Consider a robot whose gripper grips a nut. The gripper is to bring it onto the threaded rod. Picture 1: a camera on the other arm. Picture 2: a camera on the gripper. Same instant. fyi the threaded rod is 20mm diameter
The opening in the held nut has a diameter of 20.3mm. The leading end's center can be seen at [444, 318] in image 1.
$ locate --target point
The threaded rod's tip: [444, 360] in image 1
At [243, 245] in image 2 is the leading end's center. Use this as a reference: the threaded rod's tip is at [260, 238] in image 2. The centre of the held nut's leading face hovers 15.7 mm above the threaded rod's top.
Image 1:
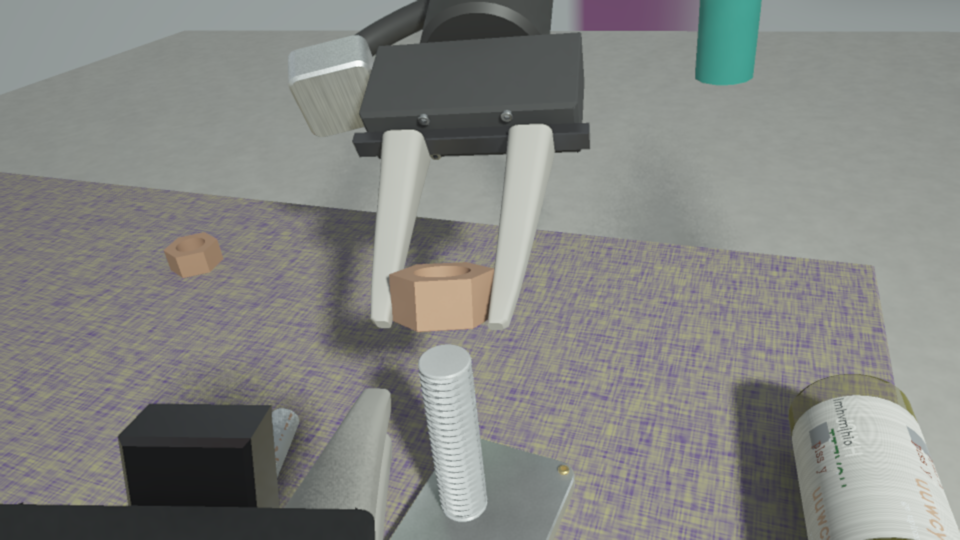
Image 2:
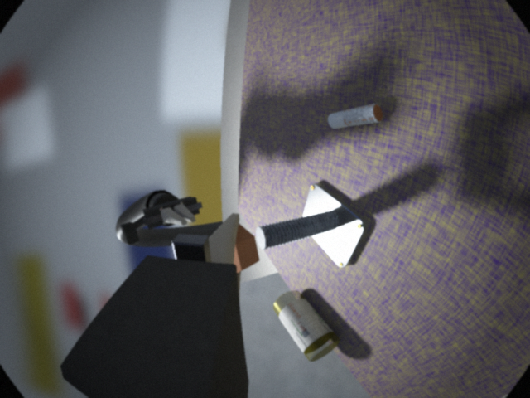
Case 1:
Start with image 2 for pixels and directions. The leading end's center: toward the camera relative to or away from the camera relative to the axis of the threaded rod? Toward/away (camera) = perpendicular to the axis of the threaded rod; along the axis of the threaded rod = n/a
toward
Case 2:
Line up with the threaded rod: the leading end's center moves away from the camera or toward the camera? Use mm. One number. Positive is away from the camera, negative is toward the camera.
+3
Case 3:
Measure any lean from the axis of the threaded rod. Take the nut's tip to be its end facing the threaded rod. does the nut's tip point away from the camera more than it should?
yes
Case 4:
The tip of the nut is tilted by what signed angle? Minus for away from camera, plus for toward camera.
-18.7°
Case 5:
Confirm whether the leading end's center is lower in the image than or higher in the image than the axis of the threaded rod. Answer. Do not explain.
lower
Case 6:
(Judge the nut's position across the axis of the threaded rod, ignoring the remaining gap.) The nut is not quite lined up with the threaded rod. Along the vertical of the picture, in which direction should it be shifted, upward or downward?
Upward
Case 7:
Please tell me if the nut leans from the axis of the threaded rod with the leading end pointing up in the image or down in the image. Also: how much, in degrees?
up, 9.6°
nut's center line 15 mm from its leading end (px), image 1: [442, 276]
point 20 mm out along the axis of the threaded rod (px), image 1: [437, 315]
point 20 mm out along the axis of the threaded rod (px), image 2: [236, 243]
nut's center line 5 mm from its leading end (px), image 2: [238, 248]
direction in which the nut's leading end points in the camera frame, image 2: [0.70, -0.20, 0.69]
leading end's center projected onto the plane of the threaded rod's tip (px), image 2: [262, 241]
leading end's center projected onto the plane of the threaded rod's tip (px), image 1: [449, 353]
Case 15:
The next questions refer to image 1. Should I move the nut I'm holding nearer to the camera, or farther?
I should move it nearer.
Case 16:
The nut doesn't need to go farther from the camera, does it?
No, it doesn't.
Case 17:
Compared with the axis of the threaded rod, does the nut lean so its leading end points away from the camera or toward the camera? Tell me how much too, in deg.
toward, 20.4°
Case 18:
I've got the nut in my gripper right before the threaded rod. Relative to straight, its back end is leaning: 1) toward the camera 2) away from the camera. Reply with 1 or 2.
2
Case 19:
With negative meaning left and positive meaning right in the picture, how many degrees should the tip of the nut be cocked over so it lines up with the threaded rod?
4.8°
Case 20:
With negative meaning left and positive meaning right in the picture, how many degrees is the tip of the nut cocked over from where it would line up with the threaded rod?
-4.8°
